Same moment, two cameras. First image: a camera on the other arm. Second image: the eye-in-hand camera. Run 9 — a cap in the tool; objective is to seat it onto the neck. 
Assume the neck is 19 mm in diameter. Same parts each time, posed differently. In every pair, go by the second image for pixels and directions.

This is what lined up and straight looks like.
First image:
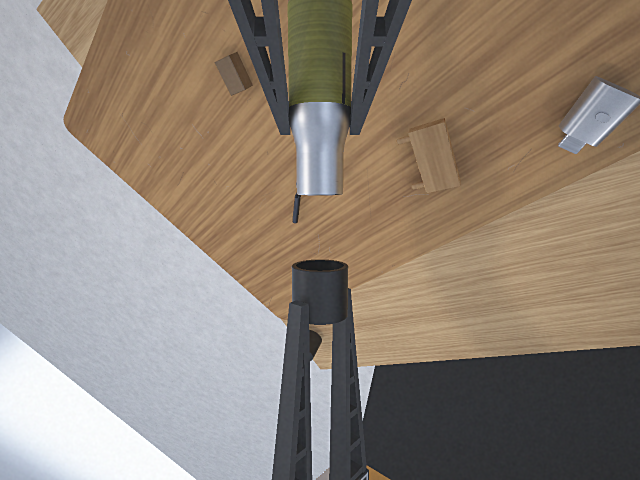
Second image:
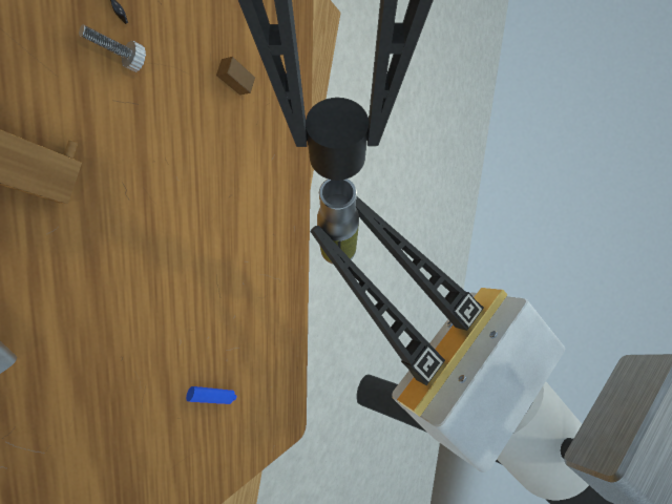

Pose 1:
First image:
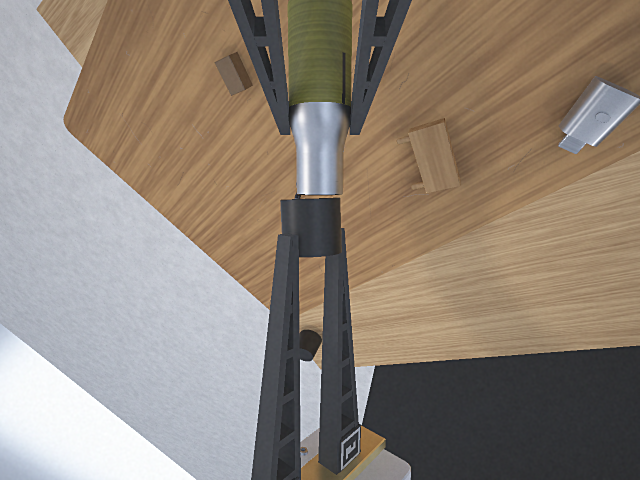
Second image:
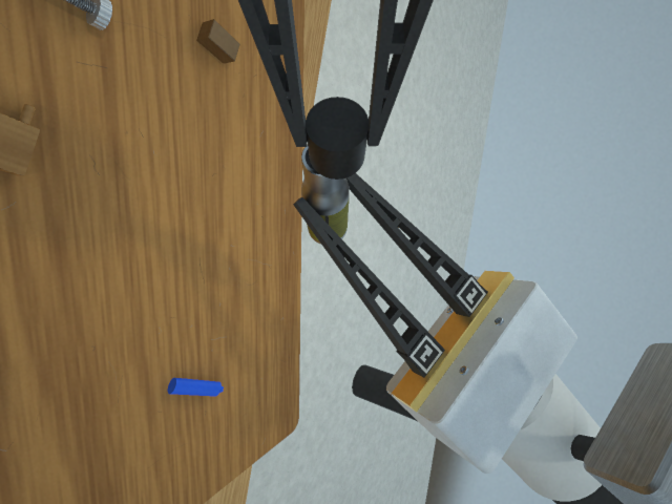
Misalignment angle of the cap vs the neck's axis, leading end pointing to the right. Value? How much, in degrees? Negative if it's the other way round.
0
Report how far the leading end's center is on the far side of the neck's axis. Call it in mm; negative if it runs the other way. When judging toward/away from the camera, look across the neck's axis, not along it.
-0.3
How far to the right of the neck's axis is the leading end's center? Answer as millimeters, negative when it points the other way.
6.0
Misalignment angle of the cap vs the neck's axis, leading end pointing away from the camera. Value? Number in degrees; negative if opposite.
3
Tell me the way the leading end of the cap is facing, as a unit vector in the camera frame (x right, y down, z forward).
[0.00, 0.29, 0.96]
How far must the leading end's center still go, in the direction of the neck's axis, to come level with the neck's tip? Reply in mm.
1.4 mm

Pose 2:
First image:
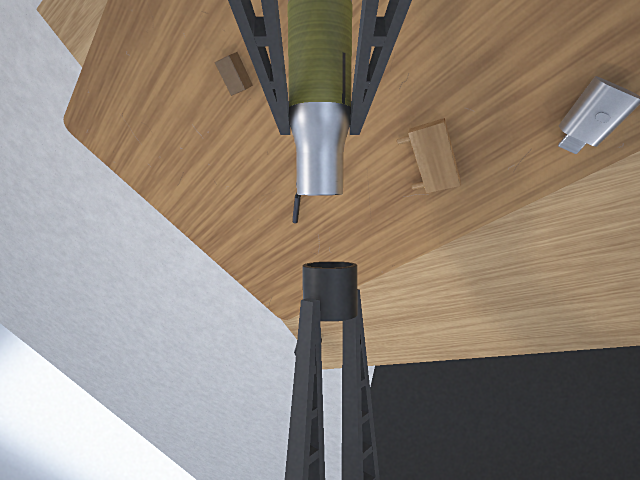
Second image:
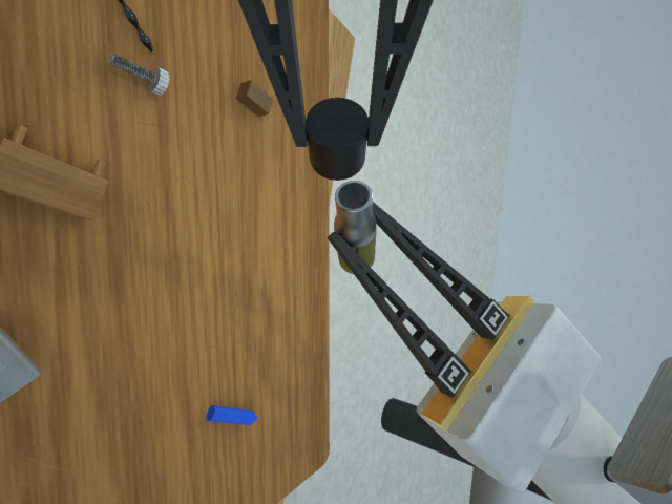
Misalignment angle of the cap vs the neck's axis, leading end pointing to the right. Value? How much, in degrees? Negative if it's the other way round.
-3
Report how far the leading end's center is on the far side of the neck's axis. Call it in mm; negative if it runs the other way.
0.0
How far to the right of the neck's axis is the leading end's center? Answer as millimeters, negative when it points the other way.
-6.1
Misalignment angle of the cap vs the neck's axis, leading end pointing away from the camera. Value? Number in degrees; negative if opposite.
4
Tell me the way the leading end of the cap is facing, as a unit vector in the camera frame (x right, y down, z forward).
[0.01, 0.37, 0.93]
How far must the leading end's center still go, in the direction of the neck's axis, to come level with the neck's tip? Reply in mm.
30.4 mm

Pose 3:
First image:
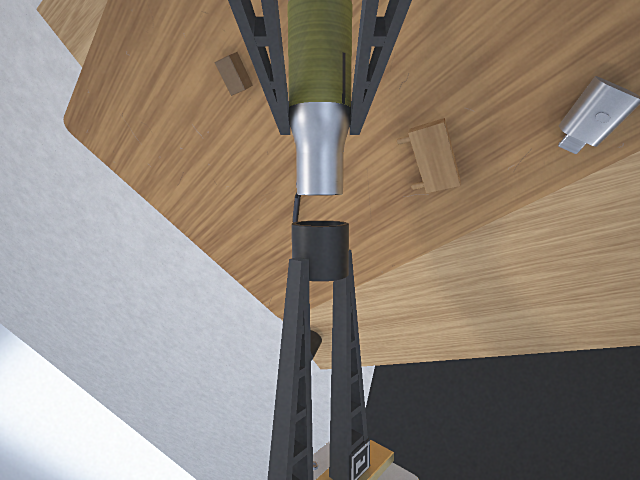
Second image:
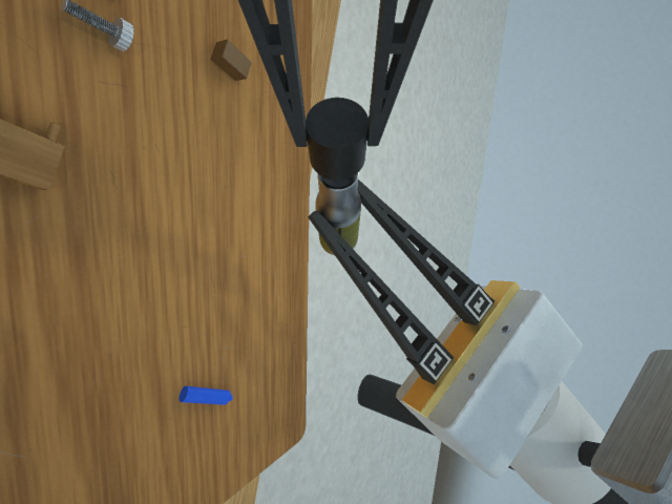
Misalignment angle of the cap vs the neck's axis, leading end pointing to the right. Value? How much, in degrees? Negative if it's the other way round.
0
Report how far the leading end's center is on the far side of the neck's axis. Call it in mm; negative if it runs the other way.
0.0
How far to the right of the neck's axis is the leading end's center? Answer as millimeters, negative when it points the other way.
-0.2
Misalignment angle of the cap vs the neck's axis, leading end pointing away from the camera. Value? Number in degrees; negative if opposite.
0
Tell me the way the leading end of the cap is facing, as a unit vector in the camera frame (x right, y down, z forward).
[0.01, 0.37, 0.93]
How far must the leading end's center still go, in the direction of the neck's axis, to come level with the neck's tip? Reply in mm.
11.8 mm

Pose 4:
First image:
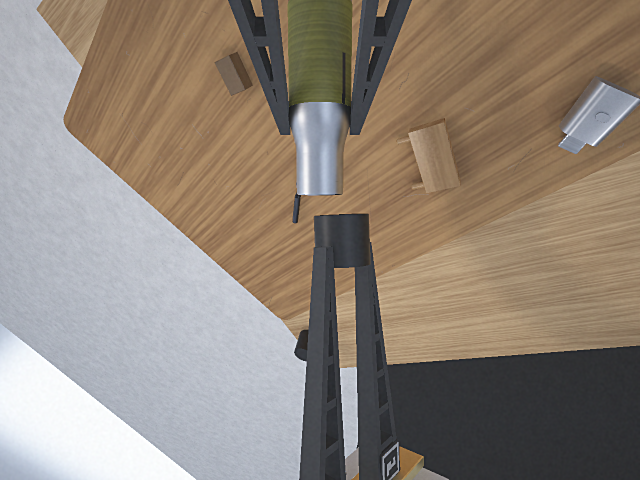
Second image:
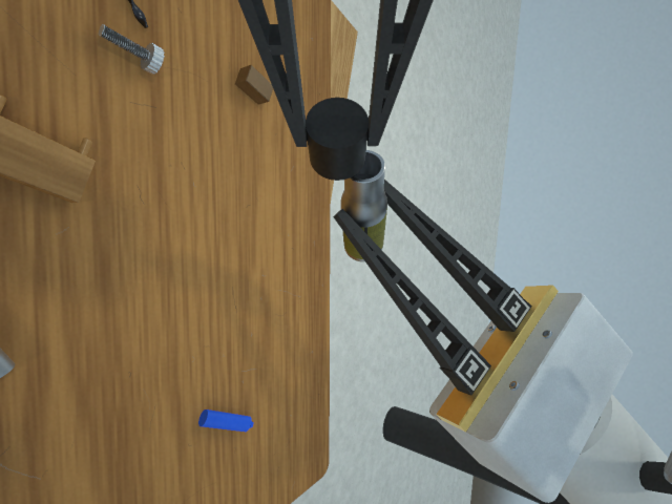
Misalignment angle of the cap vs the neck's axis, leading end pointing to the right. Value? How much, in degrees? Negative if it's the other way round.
-3
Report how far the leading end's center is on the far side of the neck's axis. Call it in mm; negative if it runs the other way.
-2.0
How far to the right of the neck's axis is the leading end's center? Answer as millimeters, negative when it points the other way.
-11.6
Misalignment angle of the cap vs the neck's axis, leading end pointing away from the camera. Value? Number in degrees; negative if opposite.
6
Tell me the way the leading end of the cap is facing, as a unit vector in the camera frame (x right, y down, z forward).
[0.01, 0.37, 0.93]
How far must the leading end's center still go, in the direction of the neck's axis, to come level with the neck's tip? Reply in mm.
8.9 mm
